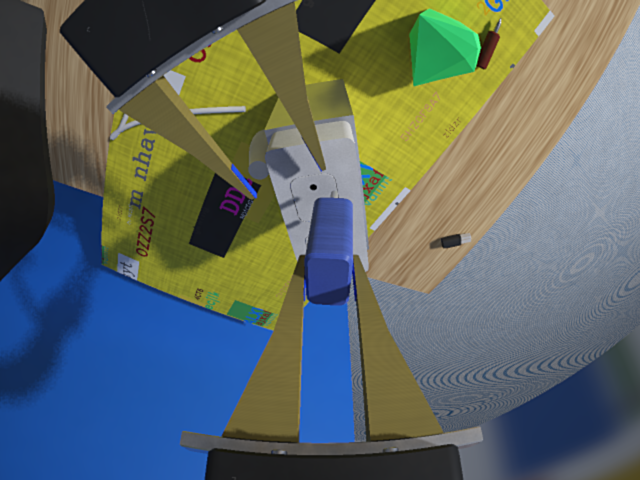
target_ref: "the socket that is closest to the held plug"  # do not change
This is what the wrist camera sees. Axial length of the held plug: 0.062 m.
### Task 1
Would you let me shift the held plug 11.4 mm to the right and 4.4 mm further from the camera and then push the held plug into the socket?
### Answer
No. That move goes the wrong way. Swing the held plug's rear end 4° to the right, pivoting on its tip. Turn it 10° anticlockwise, as seen from its rear end. Shift the held plug 11.4 mm to the left and 4.4 mm further from the camera. Then guide it straight in.
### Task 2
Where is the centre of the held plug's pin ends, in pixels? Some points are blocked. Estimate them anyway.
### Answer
(334, 206)
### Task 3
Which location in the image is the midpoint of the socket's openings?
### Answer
(316, 199)
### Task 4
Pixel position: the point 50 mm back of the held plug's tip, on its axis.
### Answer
(329, 264)
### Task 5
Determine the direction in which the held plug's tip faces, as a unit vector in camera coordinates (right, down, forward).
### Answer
[0.08, -0.66, 0.74]
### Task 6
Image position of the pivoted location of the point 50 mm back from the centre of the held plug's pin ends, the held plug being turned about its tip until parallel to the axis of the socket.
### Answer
(337, 265)
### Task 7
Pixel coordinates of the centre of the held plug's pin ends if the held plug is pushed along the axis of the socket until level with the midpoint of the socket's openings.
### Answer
(333, 193)
